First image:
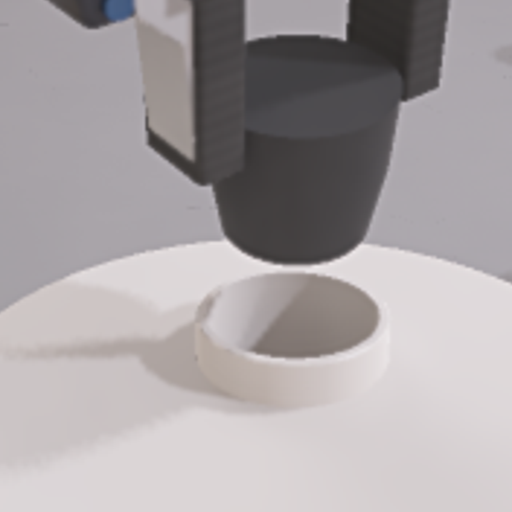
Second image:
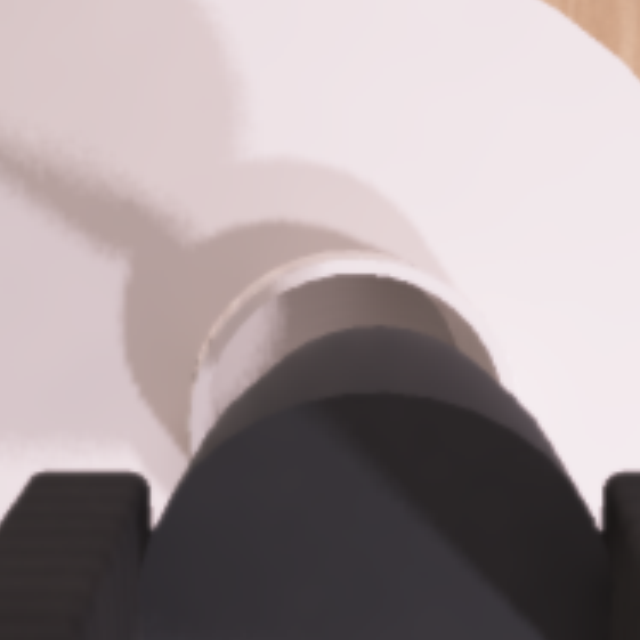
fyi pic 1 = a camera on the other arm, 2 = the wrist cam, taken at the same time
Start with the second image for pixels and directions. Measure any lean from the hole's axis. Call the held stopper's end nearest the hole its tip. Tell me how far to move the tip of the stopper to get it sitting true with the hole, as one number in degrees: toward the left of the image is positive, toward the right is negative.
6°
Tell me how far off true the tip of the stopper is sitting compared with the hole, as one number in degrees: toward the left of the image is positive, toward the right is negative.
-6°
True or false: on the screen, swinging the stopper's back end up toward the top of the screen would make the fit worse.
False
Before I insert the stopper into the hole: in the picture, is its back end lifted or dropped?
Dropped
